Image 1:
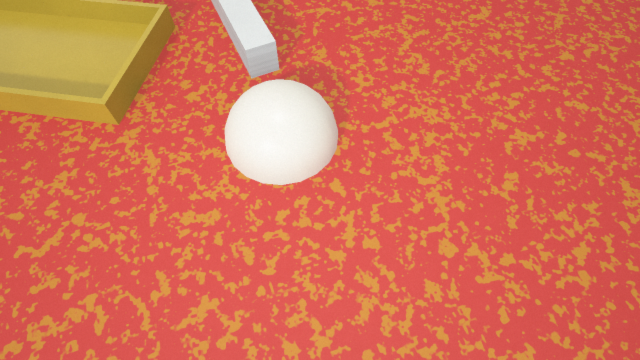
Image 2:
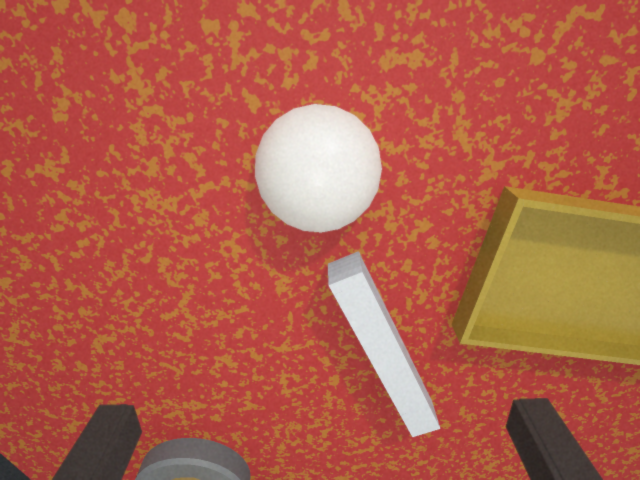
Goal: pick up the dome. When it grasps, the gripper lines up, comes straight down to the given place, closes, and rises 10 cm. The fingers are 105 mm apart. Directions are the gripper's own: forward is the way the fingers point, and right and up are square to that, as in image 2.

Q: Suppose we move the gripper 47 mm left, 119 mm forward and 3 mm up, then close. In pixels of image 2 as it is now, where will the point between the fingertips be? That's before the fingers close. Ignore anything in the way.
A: (232, 226)

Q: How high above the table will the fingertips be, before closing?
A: 16 mm

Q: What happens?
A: A finger hits the dome on the way in.

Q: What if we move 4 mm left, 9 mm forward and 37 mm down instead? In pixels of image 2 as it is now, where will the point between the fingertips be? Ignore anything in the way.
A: (312, 467)

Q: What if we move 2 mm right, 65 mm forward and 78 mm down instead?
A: (328, 414)
